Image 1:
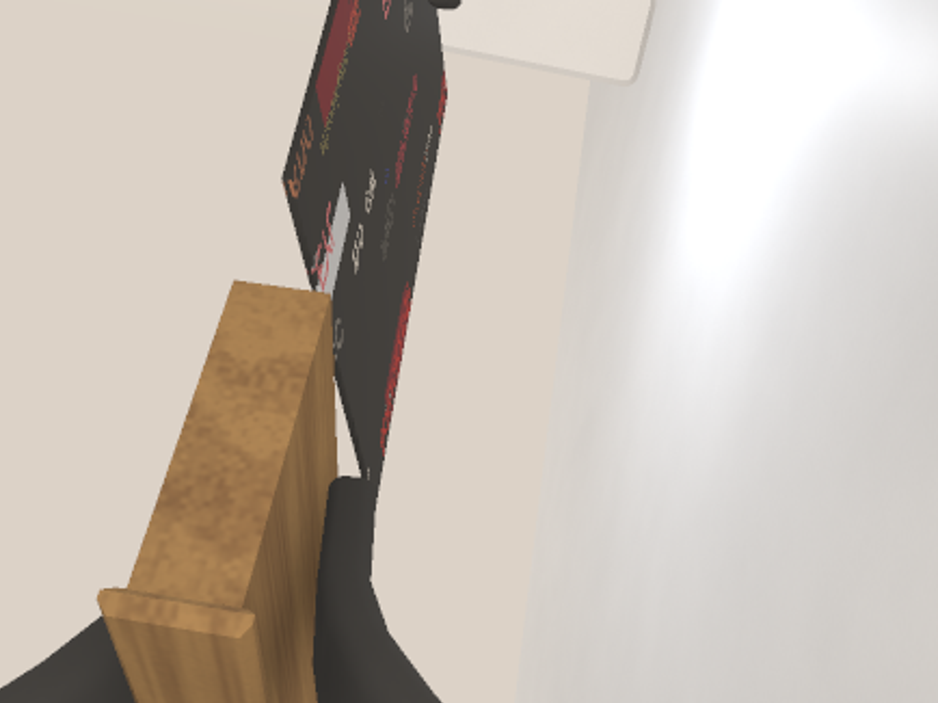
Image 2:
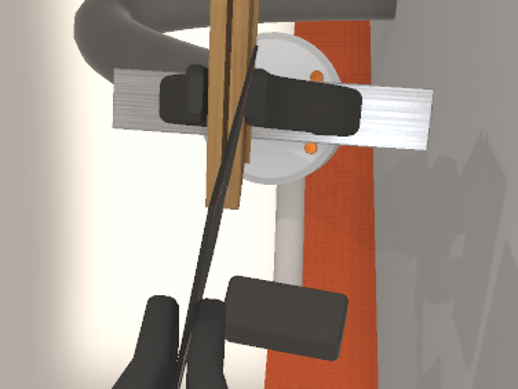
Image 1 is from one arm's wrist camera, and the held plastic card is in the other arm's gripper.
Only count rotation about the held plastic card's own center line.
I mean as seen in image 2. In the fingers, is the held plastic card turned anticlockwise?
No
